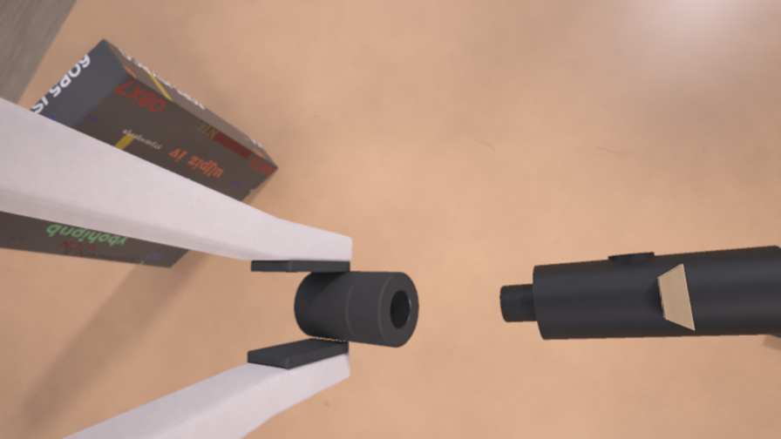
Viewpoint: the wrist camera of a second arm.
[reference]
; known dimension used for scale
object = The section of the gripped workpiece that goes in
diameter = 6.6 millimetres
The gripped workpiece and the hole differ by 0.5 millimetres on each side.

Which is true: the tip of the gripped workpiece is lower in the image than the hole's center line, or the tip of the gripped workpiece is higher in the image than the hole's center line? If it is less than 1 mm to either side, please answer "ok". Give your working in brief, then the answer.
Tip at (504, 303), hole at (401, 309)
Gap along the axis ≈ 21.0 mm
Pushed straight in, it lands at (405, 298)
Its miss has a component of 11.2 px toward the top of the picture
Scale that way ≈ 4.96 px/mm
Offset = 11.2 / 4.96 = 2.3 mm
Answer: higher
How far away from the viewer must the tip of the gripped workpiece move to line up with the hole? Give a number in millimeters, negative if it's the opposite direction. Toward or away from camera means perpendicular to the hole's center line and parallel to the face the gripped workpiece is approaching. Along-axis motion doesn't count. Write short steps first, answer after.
Tip at (504, 303), hole at (401, 309)
Gap along the axis ≈ 21.0 mm
Pushed straight in, it lands at (405, 298)
Its miss has a component of 4.0 px away from the viewer
Scale that way ≈ 2.63 px/mm
Offset = 4.0 / 2.63 = 1.5 mm
Answer: -1.5
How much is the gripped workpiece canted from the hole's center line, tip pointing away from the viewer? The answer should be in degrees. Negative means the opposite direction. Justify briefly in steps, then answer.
If it were straight, the gripped workpiece would be seen about 70° from end-on
It's seen about 77° from end-on
Its back end leans 77 - 70 = 7° away from the viewer, so its tip points toward the viewer
Answer: -7
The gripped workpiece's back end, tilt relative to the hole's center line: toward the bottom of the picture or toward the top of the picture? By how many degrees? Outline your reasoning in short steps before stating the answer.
Tip at (504, 303)
30 mm back along its center line: (703, 293)
If it were straight, that would be at (708, 315)
The difference has a component of 22.8 px toward the top of the picture
At about 6.95 px/mm, that's 22.8 / 6.95 = 3.3 mm
Its back end leans asin(3.3 / 30) = 6° that way, so its tip points toward the bottom of the picture
Answer: up, 6°
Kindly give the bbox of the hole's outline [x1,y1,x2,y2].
[390, 290, 410, 328]
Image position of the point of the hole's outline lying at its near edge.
(390, 308)
